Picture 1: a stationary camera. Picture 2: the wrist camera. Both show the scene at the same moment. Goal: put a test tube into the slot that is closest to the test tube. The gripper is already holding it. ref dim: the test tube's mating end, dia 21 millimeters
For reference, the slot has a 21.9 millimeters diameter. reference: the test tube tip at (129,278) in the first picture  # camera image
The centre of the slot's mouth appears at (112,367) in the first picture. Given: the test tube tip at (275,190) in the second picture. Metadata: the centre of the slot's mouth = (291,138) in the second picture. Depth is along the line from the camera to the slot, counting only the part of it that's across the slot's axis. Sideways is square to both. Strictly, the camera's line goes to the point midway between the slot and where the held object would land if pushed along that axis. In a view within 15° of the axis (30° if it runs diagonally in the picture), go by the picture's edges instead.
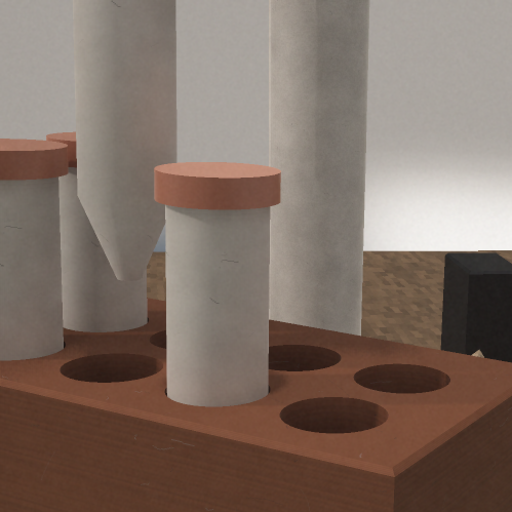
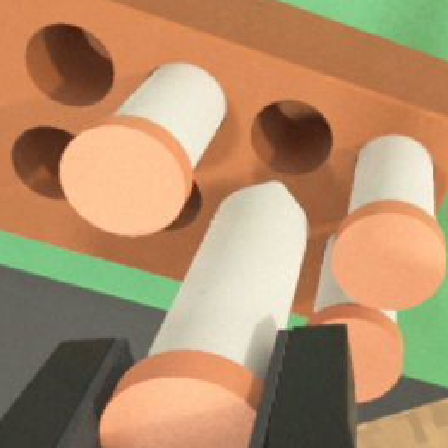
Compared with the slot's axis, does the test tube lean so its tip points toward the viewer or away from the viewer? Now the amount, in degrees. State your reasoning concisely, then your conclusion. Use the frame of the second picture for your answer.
If it were straight, the test tube would be seen about 28° from end-on
It's seen about 28° from end-on
Its tail end leans 28 - 28 = 0°
So: 0°
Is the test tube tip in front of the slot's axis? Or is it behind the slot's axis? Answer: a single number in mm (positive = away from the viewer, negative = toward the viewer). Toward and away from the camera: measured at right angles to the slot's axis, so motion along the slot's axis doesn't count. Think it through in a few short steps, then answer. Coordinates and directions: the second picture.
The second picture: tip at (275,190), slot at (291,138)
The first picture: tip at (129,278), slot at (112,367)
Let g be the gap along the axis, d the offset away from the second picture's camera, and s the offset to the right in the second picture
s ≈ 0.6 mm
In the second picture it looks 13.6 mm out along the axis: 0.41 g + 0.91 d = 13.6
In the first picture it looks 19.8 mm out along the axis: 0.96 g + 0.21 d + 0.21 s = 19.8
Solving: g = 19.1 mm, d = 6.3 mm
So: +6.3
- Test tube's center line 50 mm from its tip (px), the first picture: (125,51)
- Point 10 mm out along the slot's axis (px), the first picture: (111,324)
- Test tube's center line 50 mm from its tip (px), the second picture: (233,308)
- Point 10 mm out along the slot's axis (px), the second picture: (286,153)
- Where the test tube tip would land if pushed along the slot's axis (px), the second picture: (286,159)
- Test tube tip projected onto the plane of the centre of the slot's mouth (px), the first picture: (130,360)
